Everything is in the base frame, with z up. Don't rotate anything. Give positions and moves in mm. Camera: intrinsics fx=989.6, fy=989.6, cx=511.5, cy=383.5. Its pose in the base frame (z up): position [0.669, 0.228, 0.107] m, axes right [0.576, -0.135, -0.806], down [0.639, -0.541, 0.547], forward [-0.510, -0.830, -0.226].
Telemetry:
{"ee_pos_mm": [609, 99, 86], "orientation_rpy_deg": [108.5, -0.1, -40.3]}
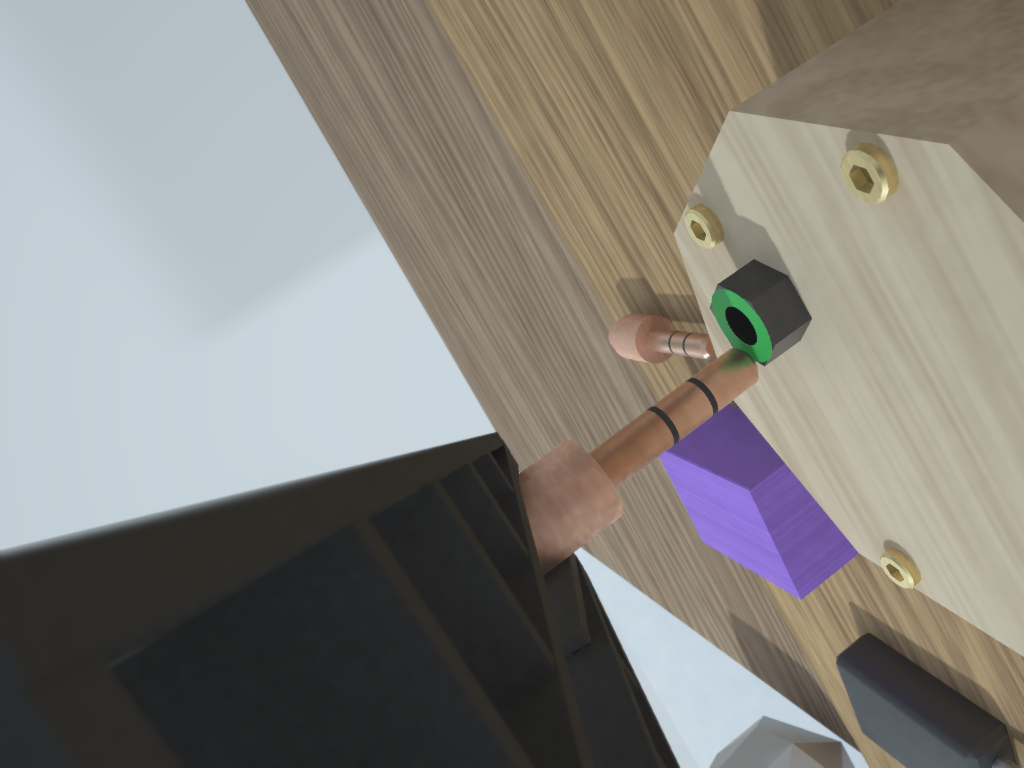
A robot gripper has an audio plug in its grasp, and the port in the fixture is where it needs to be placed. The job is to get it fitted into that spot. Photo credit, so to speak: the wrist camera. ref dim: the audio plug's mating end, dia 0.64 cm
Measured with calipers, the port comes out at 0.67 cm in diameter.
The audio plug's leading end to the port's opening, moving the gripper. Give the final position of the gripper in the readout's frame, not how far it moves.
[607, 106, 86]
